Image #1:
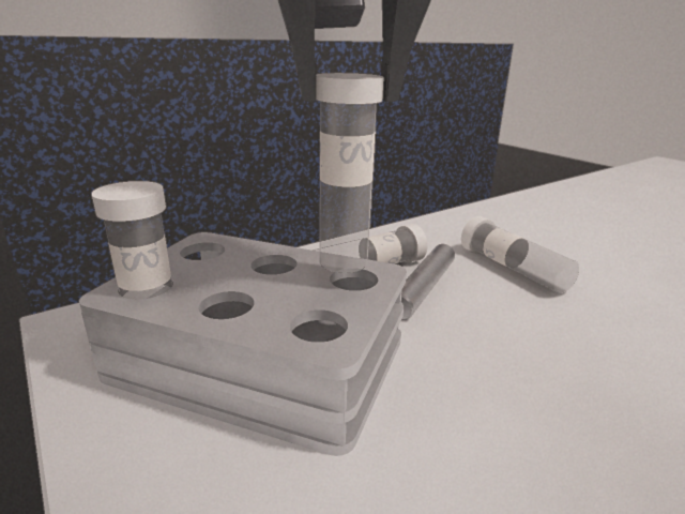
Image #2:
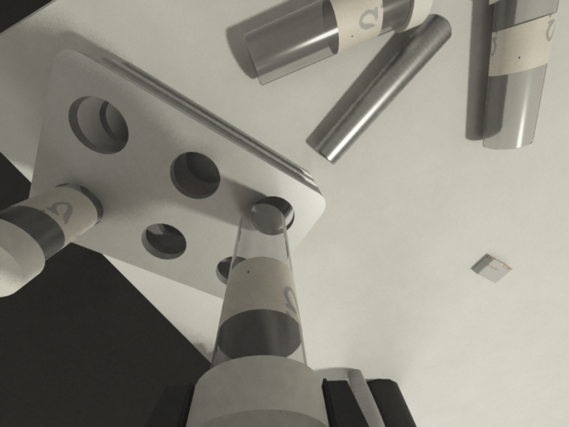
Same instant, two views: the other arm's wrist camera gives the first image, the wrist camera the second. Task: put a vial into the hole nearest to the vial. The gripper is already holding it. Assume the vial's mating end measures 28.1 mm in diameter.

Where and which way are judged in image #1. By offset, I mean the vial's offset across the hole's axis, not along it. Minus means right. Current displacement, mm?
6.4 mm

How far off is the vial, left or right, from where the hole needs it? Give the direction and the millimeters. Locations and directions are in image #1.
6.4 mm left

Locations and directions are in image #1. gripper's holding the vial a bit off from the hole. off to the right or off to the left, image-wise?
to the left
